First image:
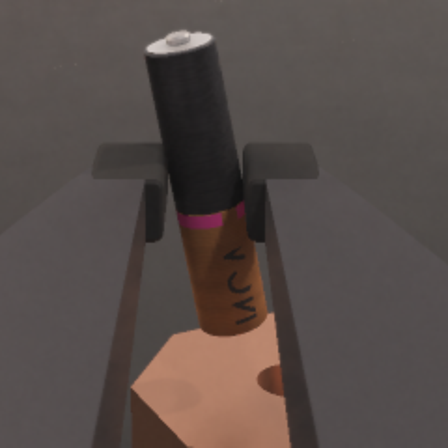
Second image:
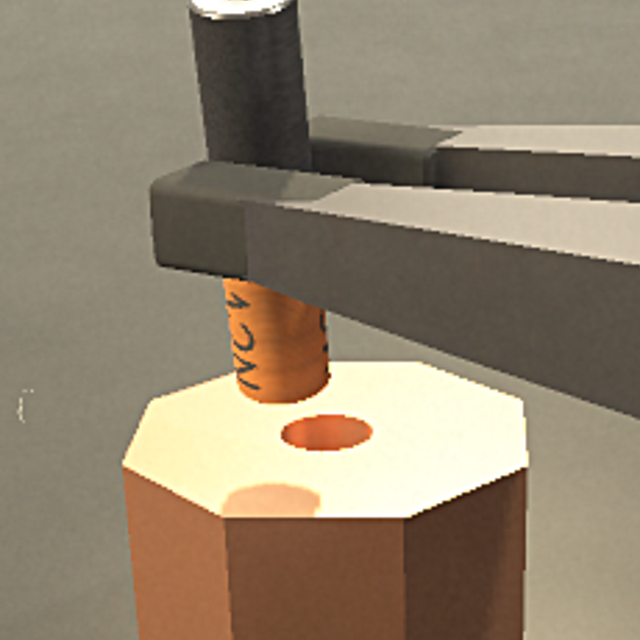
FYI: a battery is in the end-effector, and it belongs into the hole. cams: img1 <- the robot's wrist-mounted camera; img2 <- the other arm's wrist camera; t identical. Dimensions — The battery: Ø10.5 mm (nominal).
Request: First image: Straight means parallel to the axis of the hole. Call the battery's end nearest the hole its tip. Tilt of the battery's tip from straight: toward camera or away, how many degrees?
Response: Away, 4°

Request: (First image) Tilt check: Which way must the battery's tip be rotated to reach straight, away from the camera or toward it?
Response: The tip must be rotated 4° toward the camera.

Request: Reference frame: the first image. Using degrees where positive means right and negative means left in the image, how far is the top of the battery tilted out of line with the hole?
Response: -10°

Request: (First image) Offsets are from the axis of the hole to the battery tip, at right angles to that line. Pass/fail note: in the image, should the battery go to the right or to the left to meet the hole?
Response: To the right

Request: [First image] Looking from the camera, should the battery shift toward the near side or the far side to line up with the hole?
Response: Far side
